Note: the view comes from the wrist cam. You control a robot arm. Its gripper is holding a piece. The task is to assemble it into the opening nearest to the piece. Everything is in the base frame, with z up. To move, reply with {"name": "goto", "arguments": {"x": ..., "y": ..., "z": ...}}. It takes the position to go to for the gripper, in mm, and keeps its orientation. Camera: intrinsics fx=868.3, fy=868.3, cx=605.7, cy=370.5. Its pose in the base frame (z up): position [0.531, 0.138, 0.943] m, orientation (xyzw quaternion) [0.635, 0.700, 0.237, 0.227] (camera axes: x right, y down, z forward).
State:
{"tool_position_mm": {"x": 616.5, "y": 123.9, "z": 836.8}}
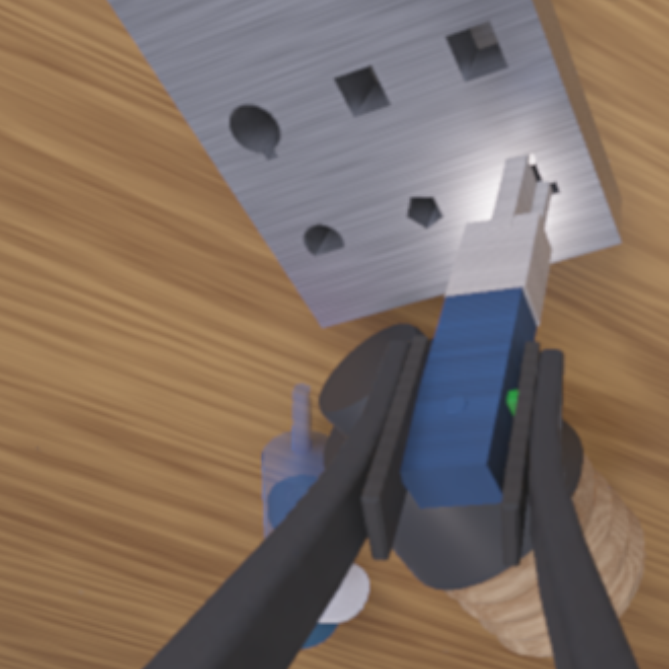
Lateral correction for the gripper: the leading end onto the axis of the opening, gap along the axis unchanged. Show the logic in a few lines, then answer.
Now at {"x": 616.5, "y": 123.9, "z": 836.8}
Move by {"x": 2.2, "y": 1.1, "z": 0.0}
x: 616.5 + 2.2 = 618.7
y: 123.9 + 1.1 = 125.0
z: 836.8 + 0.0 = 836.8
=> {"name": "goto", "arguments": {"x": 618.7, "y": 125.0, "z": 836.8}}
